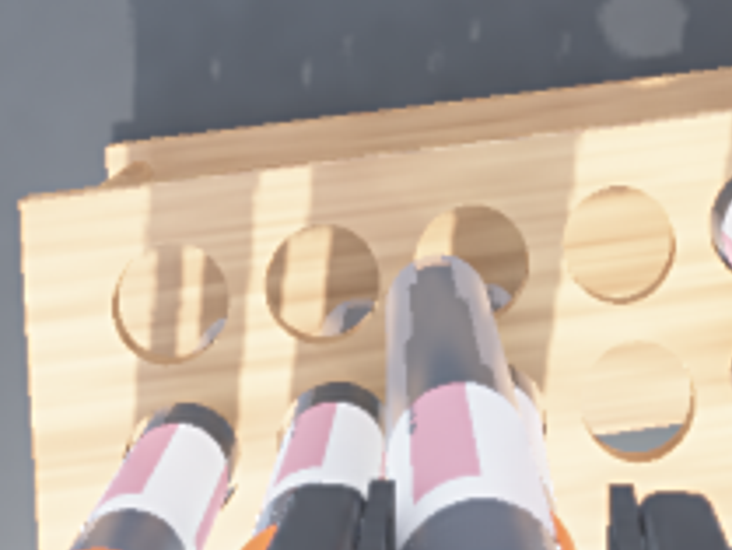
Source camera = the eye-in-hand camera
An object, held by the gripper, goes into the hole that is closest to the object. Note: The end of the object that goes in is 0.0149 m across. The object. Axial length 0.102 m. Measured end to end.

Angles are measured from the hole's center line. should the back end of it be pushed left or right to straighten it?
left

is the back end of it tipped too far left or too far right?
right

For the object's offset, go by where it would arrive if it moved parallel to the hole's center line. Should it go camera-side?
Yes.

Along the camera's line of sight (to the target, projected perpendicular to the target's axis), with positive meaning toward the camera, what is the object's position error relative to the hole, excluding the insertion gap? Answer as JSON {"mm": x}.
{"mm": -5}

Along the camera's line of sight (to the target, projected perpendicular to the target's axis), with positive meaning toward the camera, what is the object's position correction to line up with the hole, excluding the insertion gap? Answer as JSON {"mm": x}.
{"mm": 5}

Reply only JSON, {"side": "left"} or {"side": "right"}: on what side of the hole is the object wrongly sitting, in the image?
{"side": "left"}

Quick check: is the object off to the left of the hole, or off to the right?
It's off to the left.

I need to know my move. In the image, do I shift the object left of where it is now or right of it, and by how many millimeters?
Right of it, 5 mm
